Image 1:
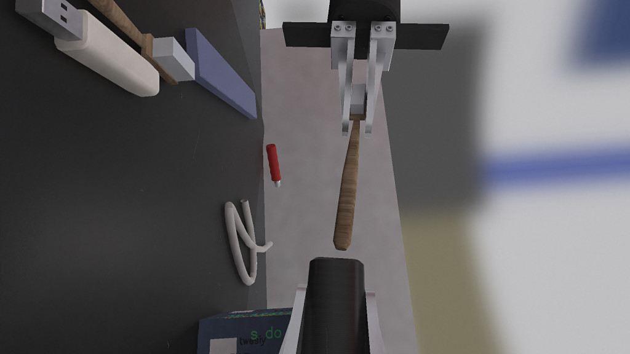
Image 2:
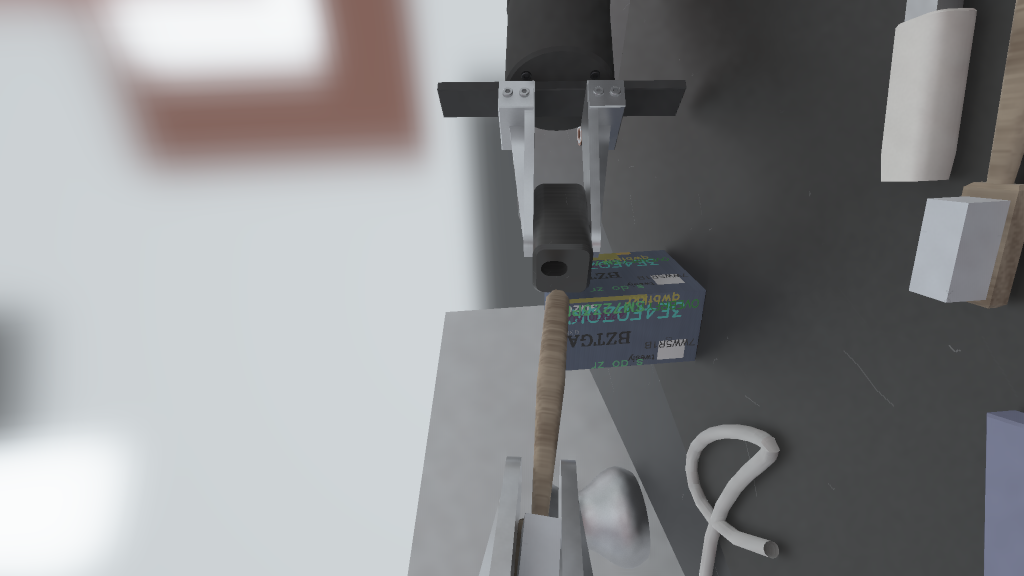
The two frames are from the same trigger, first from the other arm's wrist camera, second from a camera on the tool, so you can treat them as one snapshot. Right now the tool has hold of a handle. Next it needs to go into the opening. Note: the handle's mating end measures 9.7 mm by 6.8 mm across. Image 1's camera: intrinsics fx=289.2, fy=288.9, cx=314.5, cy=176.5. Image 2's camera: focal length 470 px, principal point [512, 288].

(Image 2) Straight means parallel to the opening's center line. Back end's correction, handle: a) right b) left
a

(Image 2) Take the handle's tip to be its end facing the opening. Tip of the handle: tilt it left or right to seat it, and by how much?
Left by 5°

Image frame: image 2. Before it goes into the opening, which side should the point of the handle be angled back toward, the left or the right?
It should be angled back toward the left.

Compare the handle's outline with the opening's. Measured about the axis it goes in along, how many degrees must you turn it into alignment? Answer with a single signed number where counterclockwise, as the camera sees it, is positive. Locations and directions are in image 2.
+6 degrees

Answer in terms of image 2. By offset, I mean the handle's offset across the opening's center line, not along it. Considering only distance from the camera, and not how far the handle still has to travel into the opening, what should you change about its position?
Move it closer to the camera

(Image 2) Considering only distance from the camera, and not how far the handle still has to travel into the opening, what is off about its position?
It is too far from the camera

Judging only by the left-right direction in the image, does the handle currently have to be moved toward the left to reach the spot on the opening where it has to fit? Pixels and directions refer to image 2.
Yes

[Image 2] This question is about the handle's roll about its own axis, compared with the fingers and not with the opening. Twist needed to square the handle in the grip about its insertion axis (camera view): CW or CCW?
CCW

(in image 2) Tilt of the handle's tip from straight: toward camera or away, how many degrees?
Away, 4°

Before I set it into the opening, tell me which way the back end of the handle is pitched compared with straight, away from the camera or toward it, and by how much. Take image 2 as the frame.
Toward the camera by 4°
